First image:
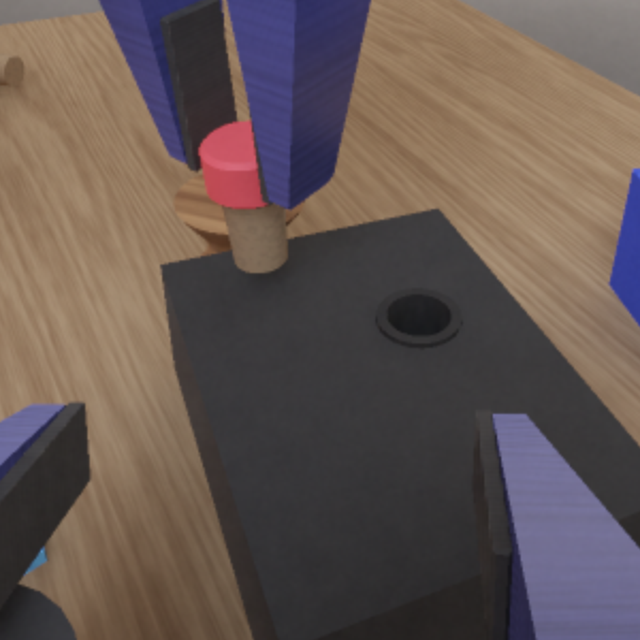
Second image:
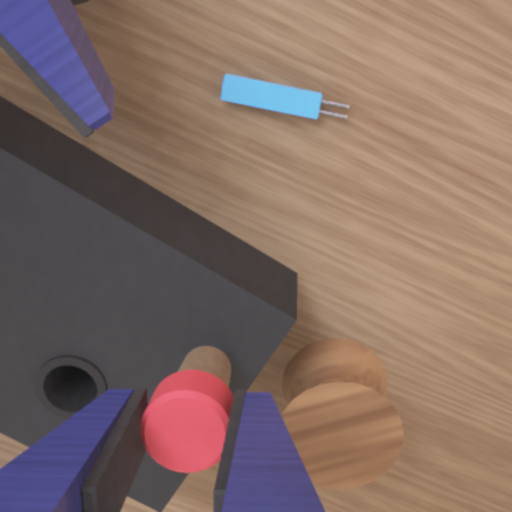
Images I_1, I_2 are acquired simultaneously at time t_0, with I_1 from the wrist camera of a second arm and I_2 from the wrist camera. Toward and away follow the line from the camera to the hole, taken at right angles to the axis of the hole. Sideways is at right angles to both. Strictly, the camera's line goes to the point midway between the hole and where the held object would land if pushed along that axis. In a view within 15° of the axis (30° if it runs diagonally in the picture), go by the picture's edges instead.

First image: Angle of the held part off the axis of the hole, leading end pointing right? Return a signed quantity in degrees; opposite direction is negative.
+3
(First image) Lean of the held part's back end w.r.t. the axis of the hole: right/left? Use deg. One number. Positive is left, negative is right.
+3
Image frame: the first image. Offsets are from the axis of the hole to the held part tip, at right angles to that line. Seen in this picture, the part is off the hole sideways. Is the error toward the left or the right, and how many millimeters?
Toward the left, 31 mm
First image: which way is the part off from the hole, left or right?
left
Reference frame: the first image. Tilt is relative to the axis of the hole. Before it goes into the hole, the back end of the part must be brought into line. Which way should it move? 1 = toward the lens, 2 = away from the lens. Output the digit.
2
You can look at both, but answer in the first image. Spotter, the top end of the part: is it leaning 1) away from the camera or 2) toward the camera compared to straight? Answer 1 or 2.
2
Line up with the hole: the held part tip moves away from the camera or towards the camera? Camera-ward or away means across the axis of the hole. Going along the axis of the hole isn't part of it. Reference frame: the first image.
Towards
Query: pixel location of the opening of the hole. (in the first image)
(419, 314)
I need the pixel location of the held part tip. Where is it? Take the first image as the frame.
(261, 255)
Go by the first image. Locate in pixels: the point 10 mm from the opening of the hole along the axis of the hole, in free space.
(421, 273)
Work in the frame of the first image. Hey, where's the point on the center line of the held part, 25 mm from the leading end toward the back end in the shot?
(246, 151)
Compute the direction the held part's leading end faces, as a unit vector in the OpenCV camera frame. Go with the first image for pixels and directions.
[0.00, 0.81, 0.58]
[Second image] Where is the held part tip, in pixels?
(206, 368)
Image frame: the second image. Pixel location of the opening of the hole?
(70, 389)
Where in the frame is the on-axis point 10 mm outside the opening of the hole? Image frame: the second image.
(54, 414)
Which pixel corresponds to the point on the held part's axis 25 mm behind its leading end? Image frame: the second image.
(187, 428)
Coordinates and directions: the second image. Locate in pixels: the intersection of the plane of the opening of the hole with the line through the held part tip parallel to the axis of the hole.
(209, 358)
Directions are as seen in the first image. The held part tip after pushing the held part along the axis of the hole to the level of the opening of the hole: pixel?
(262, 273)
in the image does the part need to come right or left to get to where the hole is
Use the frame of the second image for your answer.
left
